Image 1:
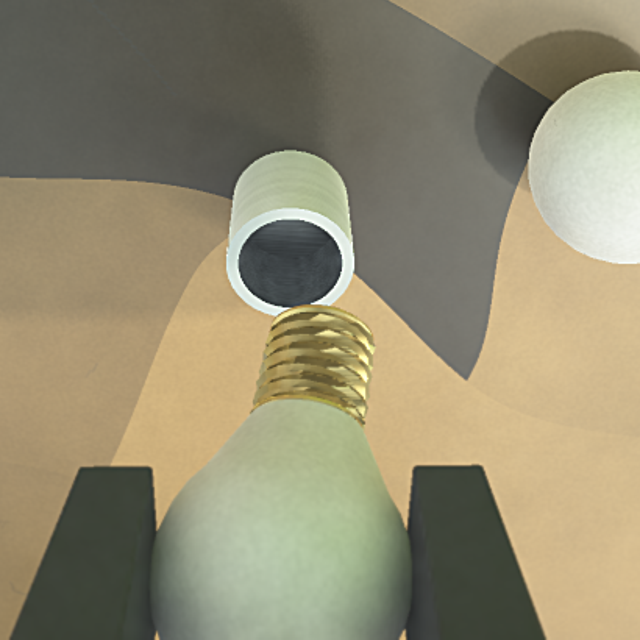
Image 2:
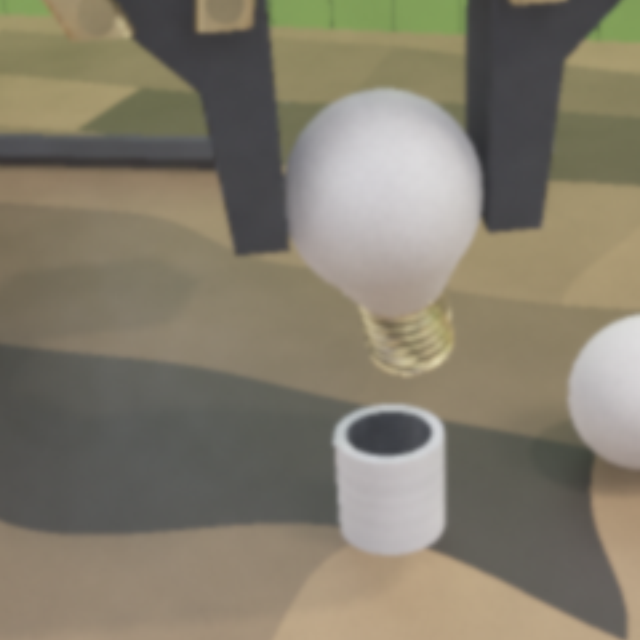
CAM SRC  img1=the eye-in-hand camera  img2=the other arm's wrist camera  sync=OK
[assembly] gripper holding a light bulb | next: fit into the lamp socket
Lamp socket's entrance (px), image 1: [290, 264]
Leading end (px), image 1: [322, 334]
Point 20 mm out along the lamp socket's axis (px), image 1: [290, 349]
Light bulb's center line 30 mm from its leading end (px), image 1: [283, 565]
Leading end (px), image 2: [411, 344]
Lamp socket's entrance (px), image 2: [388, 433]
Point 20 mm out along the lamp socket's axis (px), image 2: [384, 325]
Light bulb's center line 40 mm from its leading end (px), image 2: [371, 141]
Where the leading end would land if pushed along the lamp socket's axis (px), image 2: [413, 432]
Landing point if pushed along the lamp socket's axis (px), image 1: [319, 266]

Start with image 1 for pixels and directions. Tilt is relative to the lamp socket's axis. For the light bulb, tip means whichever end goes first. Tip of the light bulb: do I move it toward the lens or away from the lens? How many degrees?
Away from the lens, 19°

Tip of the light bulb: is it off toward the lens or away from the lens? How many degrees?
Toward the lens, 19°

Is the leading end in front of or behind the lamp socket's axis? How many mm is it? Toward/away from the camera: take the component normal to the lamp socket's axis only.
Behind, 0.5 mm

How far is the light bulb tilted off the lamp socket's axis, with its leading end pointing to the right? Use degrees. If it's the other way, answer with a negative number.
10

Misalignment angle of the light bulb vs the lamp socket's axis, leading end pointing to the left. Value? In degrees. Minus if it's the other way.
-10

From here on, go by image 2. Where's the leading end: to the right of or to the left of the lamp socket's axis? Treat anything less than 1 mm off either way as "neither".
Right

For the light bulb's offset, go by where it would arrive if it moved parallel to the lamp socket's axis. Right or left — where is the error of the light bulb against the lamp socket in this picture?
Right
